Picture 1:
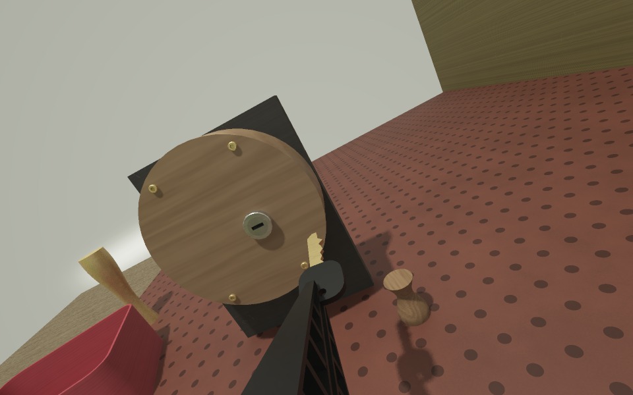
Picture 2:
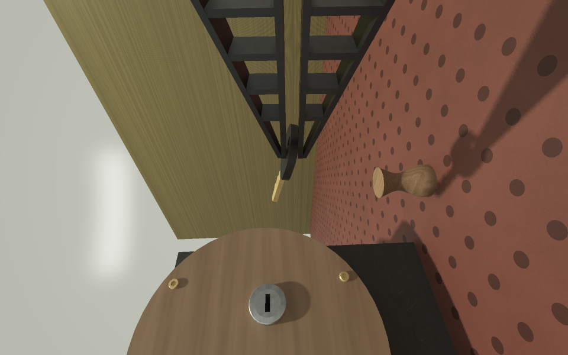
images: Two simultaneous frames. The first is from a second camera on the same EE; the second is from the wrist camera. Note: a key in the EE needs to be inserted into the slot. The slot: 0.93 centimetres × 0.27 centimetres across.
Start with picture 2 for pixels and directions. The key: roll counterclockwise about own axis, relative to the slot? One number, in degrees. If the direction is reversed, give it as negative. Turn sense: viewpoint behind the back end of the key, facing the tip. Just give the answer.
-3
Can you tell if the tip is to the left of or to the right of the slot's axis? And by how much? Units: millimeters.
Right, 11.9 mm
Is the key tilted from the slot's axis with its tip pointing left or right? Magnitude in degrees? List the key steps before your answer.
Tip at (274, 197)
30 mm back along its center line: (286, 161)
If it were straight, that would be at (271, 160)
The difference has a component of 14.8 px right
At about 2.18 px/mm, that's 14.8 / 2.18 = 6.8 mm
Its back end leans asin(6.8 / 30) = 13° that way, so its tip points left
Answer: Left, 13°
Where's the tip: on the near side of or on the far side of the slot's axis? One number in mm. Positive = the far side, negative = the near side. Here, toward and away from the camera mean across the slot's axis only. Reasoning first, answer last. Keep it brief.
Picture 2: tip at (274, 197), slot at (267, 302)
Picture 1: tip at (314, 234), slot at (257, 226)
Let g be the gap along the axis, d the offset away from picture 2's camera, and s the offset to the right in picture 2
s ≈ 11.9 mm
In picture 2 it looks 48.3 mm out along the axis: 0.25 g + 0.96 d - 0.14 s = 48.3
In picture 1 it looks -7.9 mm out along the axis: 0.46 g - 0.77 d + 0.45 s = -7.9
Solving: g = 40.6 mm, d = 41.5 mm
Answer: 41.5
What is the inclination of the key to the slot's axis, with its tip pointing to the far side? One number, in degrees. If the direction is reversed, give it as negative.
3
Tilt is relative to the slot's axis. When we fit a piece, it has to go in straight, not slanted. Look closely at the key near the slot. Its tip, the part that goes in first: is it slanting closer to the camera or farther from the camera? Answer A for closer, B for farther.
B
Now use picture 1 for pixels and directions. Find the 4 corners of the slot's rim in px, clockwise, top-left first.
(251, 227), (262, 222), (264, 225), (253, 230)
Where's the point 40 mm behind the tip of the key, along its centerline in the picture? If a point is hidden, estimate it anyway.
(322, 290)
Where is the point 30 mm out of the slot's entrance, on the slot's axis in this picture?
(248, 246)
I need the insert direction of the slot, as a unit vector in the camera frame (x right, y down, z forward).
[0.00, -0.33, 0.94]
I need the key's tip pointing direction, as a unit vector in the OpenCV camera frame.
[-0.09, -0.52, 0.85]
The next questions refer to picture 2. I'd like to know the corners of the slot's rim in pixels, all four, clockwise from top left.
(265, 294), (270, 293), (270, 311), (265, 312)
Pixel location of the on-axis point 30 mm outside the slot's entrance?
(263, 286)
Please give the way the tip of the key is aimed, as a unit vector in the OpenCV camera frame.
[-0.21, 0.62, 0.76]
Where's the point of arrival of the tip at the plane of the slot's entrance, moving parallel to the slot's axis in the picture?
(277, 233)
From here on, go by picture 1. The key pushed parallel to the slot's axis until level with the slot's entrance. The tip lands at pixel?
(314, 208)
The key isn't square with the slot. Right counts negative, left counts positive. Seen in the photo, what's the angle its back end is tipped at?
-8°
